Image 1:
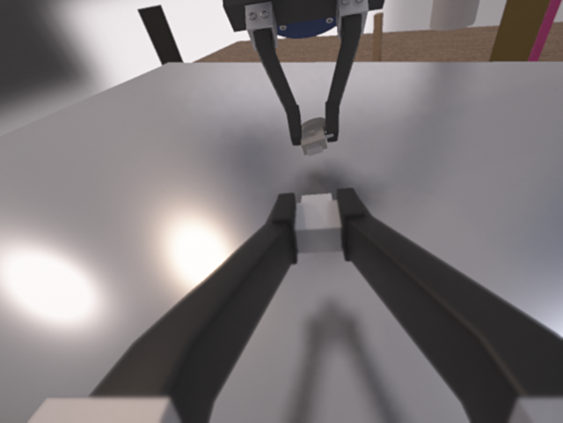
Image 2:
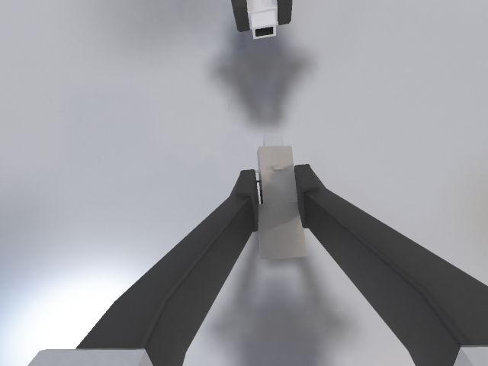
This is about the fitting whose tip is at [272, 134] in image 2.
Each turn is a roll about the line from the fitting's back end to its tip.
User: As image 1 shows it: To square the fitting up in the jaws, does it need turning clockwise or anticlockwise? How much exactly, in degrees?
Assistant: Clockwise, 13°
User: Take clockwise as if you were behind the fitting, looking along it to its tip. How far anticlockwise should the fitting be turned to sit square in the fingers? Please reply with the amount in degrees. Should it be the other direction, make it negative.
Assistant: 13
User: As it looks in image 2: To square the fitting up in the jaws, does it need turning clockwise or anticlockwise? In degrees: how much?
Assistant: Anticlockwise, 13°
